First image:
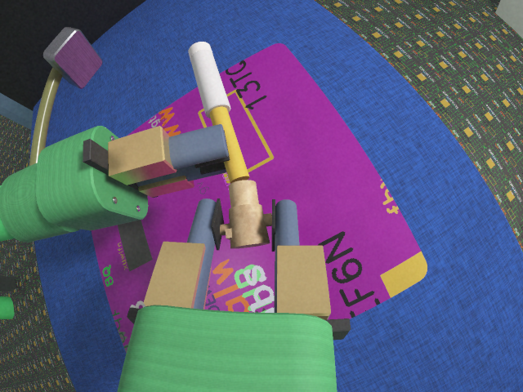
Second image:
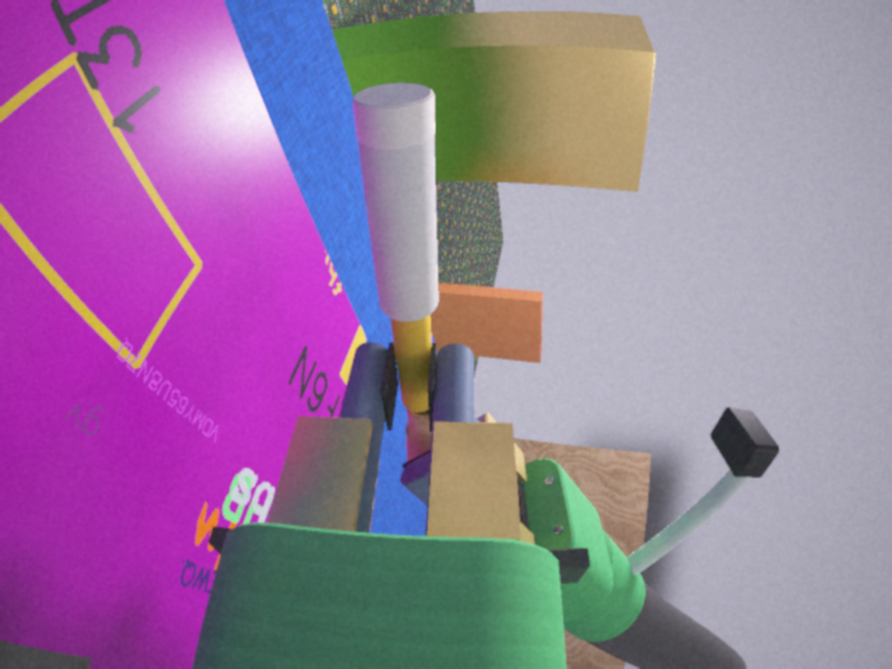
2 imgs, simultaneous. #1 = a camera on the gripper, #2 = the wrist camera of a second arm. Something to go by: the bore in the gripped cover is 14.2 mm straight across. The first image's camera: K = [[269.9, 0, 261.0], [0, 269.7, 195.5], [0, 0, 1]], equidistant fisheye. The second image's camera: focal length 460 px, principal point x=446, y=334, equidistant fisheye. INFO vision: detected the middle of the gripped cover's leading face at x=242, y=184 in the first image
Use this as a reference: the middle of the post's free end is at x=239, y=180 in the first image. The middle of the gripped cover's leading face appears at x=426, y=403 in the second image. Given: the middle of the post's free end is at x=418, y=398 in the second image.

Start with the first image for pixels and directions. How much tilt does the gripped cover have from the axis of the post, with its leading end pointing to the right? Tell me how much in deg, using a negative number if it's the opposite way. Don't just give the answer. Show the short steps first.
Leading end at x=242, y=184
30 mm back along its center line: x=248, y=231
If it were straight, that would be at x=256, y=229
The difference has a component of 8.7 px to the left
At about 1.64 px/mm, that's 8.7 / 1.64 = 5.3 mm
Its tail end leans asin(5.3 / 30) = 10° that way, so its leading end points to the right
Final answer: 10
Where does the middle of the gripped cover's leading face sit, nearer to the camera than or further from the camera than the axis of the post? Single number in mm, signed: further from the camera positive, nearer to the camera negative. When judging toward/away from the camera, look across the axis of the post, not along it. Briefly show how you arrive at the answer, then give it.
The first image: leading end at x=242, y=184, post at x=239, y=180
The second image: leading end at x=426, y=403, post at x=418, y=398
Let g be the gap along the axis, d the offset away from the first image's camera, and s the offset to the right in the first image
s ≈ 0.5 mm
In the first image it looks 2.9 mm out along the axis: 0.96 g + 0.28 d = 2.9
In the second image it looks 3.4 mm across the axis (right is positive): -0.99 d + 0.13 s = 3.4
Solving: g = 4.0 mm, d = -3.4 mm
Final answer: -3.4
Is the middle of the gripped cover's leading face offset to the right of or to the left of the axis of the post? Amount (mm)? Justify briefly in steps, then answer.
Leading end at x=242, y=184, post at x=239, y=180
Gap along the axis ≈ 4.0 mm
Pushed straight on, it lands at x=240, y=178
Its miss has a component of 0.8 px to the right
Scale that way ≈ 1.56 px/mm
Offset = 0.8 / 1.56 = 0.5 mm
Final answer: right, 0.5 mm
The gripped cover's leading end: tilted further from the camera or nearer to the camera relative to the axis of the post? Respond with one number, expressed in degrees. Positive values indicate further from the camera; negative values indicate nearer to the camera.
2
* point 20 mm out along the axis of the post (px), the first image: x=249, y=209
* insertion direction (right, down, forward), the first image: [-0.31, -0.93, 0.20]
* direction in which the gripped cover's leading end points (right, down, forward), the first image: [-0.14, -0.96, 0.24]
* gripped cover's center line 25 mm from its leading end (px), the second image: x=430, y=441
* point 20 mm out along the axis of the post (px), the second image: x=420, y=424
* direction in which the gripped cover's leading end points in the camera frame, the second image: [-0.04, -0.80, -0.60]
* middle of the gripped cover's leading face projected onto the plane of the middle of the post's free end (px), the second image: x=426, y=397
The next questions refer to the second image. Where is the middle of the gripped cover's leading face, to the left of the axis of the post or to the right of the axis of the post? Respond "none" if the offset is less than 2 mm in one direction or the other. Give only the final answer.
right
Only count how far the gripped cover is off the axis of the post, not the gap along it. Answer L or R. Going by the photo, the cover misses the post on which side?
R
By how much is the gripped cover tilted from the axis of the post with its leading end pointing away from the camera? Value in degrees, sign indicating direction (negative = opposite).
10
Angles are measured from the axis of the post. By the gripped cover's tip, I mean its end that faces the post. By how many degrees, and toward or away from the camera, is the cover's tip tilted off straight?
10 degrees, away from the camera.
